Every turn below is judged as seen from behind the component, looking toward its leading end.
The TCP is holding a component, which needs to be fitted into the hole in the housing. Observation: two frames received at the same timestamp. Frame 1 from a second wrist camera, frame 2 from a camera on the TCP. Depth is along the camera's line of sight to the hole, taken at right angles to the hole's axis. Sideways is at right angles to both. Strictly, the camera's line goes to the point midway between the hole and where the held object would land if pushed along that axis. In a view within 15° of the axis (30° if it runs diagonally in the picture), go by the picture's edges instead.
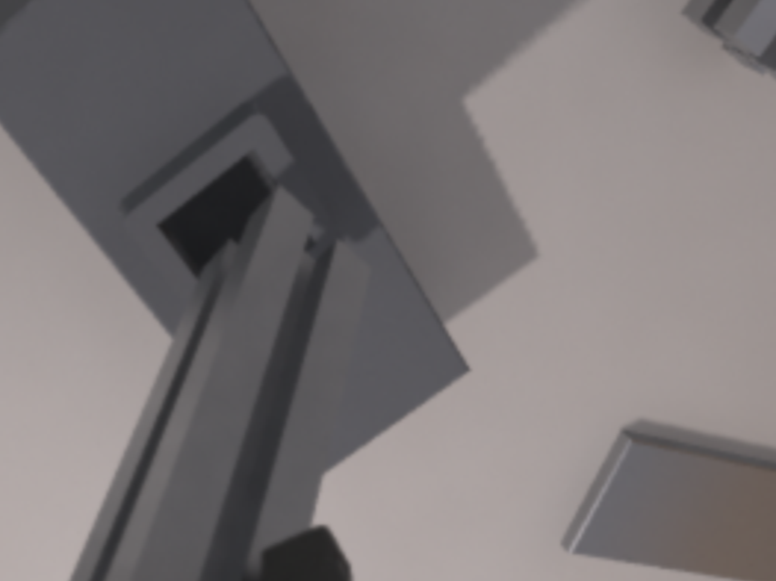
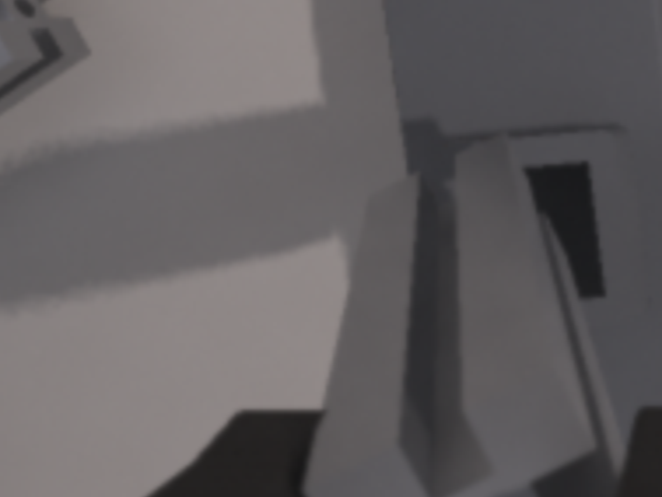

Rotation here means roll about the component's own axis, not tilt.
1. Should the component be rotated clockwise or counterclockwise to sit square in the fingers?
clockwise
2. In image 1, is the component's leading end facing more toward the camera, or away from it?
away
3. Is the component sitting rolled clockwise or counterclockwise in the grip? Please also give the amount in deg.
23° counterclockwise
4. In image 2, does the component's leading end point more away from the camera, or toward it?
away
